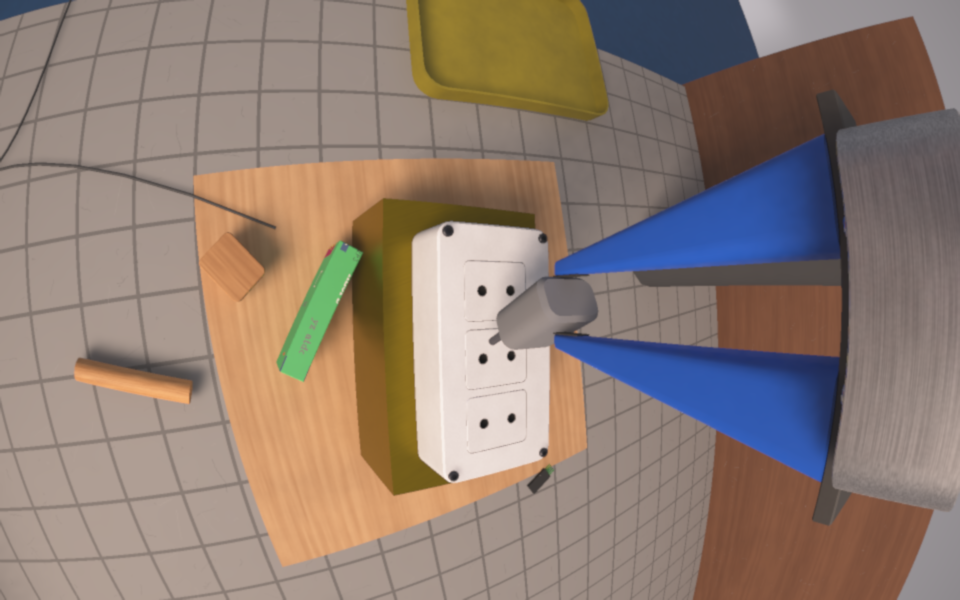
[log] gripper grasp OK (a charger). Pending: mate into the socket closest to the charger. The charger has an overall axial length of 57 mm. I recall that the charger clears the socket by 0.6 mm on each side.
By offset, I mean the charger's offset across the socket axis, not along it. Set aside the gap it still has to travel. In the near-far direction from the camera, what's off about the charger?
It's too near the camera.
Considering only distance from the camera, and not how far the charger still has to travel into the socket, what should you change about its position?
Move it farther from the camera
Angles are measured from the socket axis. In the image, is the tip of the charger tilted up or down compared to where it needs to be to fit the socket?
down
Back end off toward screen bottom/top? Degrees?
Toward screen top, 23.2°
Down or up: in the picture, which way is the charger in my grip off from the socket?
up
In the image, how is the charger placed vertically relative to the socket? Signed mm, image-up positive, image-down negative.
+9.8 mm
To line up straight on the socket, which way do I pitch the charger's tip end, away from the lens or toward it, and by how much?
Toward the lens, 6.7°
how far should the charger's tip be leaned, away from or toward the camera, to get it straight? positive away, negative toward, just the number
-6.7°
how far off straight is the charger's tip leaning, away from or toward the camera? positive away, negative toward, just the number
+6.7°
